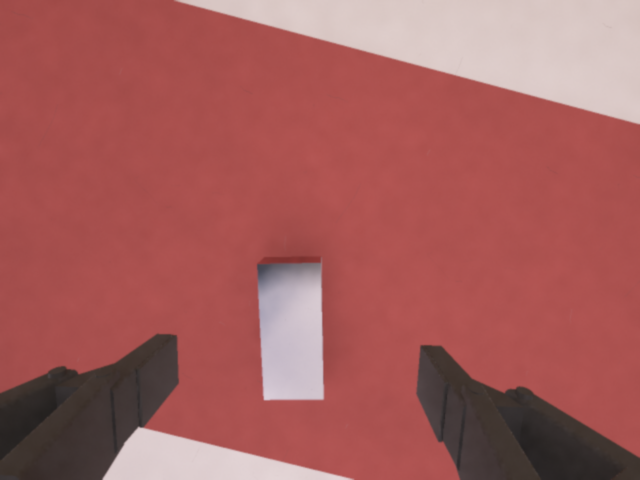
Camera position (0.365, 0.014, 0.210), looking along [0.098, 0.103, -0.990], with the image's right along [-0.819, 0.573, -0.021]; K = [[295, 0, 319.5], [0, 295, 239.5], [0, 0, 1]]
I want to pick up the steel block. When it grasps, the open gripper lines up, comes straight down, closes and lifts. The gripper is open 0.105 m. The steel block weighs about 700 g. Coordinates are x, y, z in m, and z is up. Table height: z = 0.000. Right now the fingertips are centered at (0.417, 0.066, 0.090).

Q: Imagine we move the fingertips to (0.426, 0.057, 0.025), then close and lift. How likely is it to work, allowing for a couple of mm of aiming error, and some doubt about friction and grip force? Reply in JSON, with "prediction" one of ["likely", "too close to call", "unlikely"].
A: {"prediction": "unlikely"}

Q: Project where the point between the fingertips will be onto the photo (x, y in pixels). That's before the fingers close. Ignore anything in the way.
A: (287, 306)

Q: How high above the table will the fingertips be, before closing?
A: 0.025 m

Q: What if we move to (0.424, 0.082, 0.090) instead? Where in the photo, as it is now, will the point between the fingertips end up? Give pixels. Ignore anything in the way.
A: (304, 400)

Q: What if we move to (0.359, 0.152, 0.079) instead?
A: (500, 426)

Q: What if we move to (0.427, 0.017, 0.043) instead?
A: (242, 263)

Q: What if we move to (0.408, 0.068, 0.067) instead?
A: (318, 334)
